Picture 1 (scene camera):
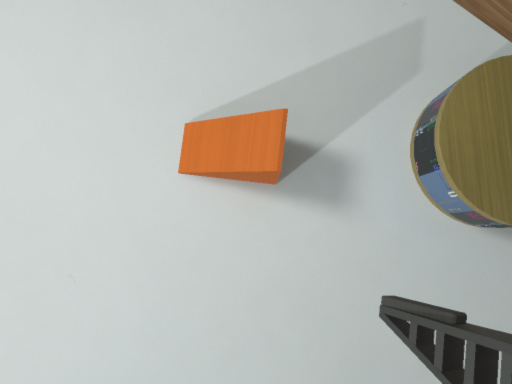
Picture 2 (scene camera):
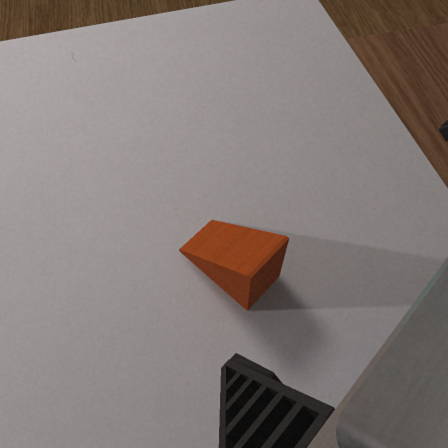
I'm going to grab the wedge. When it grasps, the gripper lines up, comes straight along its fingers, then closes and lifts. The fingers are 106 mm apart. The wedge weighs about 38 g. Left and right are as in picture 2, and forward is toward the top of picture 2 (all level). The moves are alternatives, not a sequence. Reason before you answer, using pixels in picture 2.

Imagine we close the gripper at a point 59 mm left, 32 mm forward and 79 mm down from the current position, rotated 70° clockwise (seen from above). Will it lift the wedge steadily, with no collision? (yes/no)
Open fingertips: [106, 217] and [288, 288]
Their height above the table: 33 mm
Way in: clear.
The fingers overlap it by 17 mm from their tips.
They meet a corner or a slope.
That's too steep for friction to hold.
Answer: no

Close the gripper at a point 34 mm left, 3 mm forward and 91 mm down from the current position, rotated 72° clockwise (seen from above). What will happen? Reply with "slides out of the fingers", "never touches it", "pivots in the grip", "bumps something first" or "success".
Open fingertips: [151, 272] and [340, 358]
Their height above the table: 20 mm
Way in: clear.
Between the pads: nothing. They close 8 mm to the side of it.
Answer: never touches it

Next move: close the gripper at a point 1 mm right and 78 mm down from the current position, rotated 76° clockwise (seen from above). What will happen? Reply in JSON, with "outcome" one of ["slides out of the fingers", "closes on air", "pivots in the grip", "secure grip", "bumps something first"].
Open fingertips: [220, 260] and [426, 365]
Their height above the table: 33 mm
Way in: a finger hits the can at [430, 376].
Answer: {"outcome": "bumps something first"}

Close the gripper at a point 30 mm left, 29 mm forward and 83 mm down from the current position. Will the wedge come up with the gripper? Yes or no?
Open fingertips: [175, 333] and [309, 199]
Their height above the table: 28 mm
Way in: clear.
The fingers overlap it by 24 mm from their tips.
Width at the pads: 28 mm
Once gripped, the pads press on it head-on.
Weight: about 38 g
Center of mass: [238, 260]
The pads can hold that.
Answer: Yes

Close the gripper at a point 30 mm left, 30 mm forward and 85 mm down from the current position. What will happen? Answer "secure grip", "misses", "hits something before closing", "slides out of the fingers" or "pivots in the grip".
Open fingertips: [175, 332] and [309, 200]
Their height above the table: 26 mm
Way in: clear.
The fingers overlap it by 25 mm from their tips.
Width at the pads: 28 mm
Once gripped, the pads press on it head-on.
Weight: about 38 g
Center of mass: [238, 260]
The pads can hold that.
Answer: secure grip

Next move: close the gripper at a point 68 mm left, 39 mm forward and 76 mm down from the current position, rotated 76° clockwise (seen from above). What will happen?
Open fingertips: [96, 198] and [265, 284]
Their height above the table: 35 mm
Way in: clear.
The fingers overlap it by 14 mm from their tips.
They only catch its edge, so the first finger pushes it aside.
Answer: A finger catches its edge, and pushes it aside.

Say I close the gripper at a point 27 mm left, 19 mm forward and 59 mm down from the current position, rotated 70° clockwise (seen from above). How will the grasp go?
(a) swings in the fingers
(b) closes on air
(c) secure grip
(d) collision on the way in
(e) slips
Open fingertips: [156, 219] and [370, 299]
Their height above the table: 52 mm
Way in: clear.
Between the pads: nothing. They close 4 mm short of it.
Answer: b
